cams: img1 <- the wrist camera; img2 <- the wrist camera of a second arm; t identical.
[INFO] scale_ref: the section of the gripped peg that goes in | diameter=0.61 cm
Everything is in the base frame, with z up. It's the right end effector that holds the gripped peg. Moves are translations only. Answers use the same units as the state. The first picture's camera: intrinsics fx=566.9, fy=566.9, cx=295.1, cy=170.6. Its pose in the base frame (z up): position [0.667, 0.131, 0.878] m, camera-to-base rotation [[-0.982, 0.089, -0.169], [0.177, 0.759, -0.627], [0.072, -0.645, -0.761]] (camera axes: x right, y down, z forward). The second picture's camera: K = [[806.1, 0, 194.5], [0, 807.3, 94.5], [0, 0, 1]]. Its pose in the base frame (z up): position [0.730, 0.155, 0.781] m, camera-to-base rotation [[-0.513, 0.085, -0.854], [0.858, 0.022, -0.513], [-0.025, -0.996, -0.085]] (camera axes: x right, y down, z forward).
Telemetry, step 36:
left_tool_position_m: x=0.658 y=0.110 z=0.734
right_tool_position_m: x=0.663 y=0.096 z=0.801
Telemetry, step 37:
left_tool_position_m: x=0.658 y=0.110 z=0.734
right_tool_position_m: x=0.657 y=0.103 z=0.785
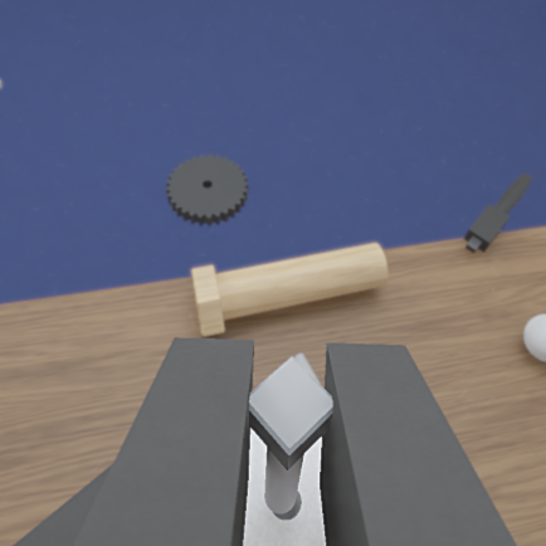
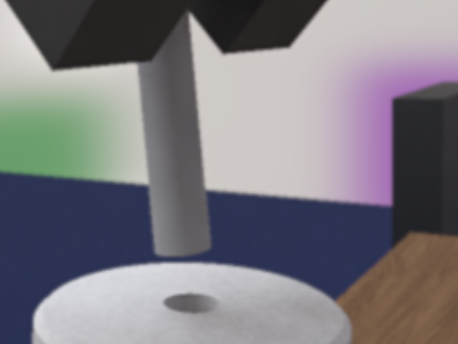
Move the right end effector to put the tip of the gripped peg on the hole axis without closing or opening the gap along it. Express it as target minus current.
x=-0.002 y=0.000 z=0.000
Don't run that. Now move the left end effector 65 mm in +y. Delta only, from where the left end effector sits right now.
x=0.000 y=0.065 z=0.000
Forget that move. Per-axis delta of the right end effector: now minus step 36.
x=-0.006 y=0.007 z=-0.016
